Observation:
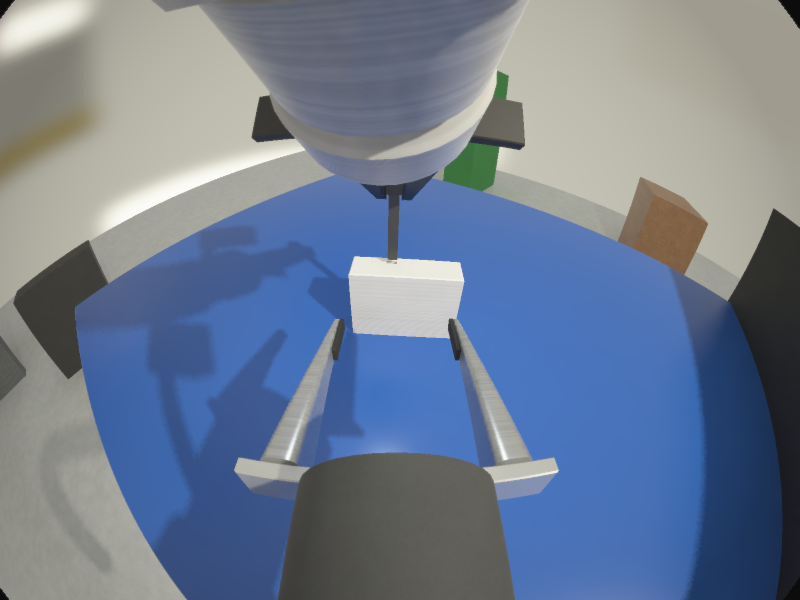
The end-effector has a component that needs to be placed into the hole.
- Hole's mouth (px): (391, 262)
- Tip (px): (392, 258)
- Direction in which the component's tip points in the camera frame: [-0.03, 0.76, 0.65]
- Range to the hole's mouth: 24.1 cm
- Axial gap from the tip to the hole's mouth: 4.6 mm
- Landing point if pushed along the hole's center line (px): (392, 263)
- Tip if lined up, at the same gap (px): (391, 257)
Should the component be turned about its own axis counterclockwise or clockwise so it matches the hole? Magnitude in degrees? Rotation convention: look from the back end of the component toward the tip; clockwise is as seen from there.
Unclear from this view: somewhere between 5.0° clockwise and 40.0° counterclockwise. A closer look or another angle would help.
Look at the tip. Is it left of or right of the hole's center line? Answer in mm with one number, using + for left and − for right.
-0.7
